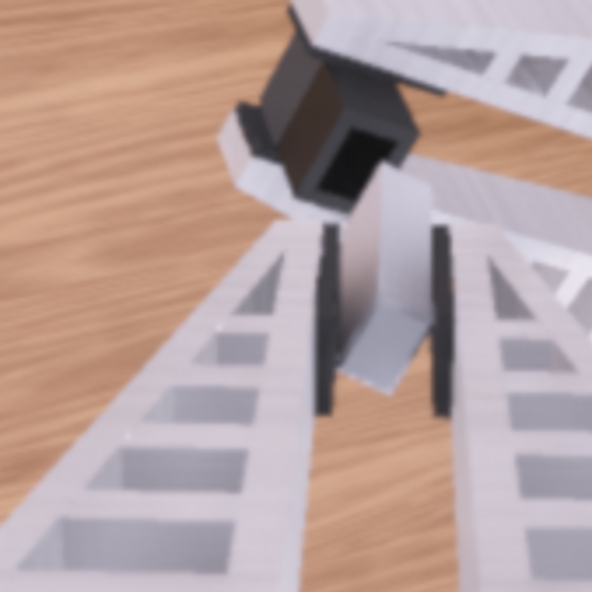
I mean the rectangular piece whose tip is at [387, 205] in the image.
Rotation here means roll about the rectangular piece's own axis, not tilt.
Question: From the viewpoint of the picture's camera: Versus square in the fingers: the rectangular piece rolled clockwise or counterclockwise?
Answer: clockwise
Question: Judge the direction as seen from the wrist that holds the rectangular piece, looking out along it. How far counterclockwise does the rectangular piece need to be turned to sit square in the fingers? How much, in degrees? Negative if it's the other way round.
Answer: 27
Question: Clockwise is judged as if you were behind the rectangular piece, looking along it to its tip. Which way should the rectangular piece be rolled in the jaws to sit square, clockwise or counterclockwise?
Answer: counterclockwise
